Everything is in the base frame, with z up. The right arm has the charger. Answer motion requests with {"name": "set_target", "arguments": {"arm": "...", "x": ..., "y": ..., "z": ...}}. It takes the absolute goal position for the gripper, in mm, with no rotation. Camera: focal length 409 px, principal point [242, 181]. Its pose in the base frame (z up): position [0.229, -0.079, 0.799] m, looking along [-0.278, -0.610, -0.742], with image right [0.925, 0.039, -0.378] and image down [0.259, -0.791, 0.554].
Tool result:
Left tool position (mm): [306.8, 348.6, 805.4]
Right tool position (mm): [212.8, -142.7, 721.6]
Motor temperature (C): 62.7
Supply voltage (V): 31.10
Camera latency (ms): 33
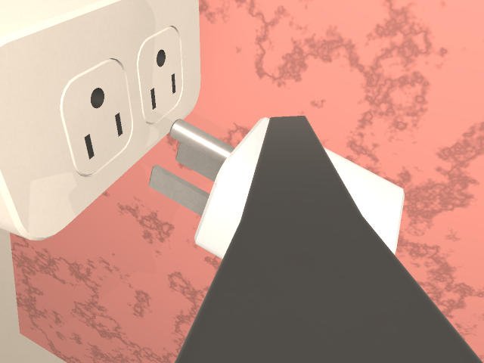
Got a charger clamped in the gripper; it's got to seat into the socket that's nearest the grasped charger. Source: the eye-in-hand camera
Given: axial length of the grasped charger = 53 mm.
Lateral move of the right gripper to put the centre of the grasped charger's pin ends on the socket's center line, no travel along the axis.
{"name": "set_target", "arguments": {"arm": "right", "x": 212.8, "y": -142.7, "z": 717.6}}

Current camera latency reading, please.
33 ms
